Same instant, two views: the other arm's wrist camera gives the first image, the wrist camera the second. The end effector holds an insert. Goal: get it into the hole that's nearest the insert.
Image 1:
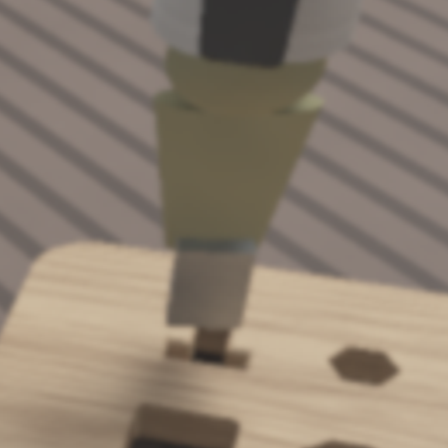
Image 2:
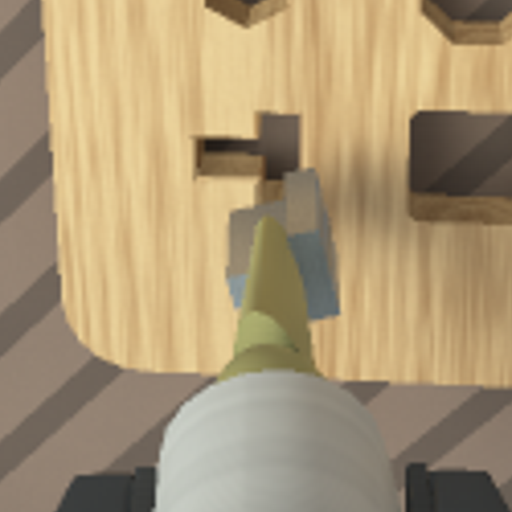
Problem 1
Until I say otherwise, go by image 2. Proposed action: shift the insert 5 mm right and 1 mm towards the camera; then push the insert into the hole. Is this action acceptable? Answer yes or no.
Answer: No. That move goes the wrong way. Swing the insert's tail end 5° left, pivoting on its tip. Roll it 13° clockwise, as seen from its tail end. Shift the insert 5 mm left and 1 mm towards the camera. Then slide it straight in.
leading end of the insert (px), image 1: (201, 306)
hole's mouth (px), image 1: (210, 340)
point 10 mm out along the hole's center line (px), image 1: (219, 285)
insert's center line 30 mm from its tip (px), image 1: (232, 132)
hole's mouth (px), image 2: (248, 161)
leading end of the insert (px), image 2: (279, 215)
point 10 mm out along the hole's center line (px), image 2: (240, 205)
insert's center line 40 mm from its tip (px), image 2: (281, 445)
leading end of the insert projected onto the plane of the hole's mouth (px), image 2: (285, 175)
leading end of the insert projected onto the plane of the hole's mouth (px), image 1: (193, 353)
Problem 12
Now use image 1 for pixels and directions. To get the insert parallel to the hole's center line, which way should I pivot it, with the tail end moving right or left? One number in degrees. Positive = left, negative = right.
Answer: 1
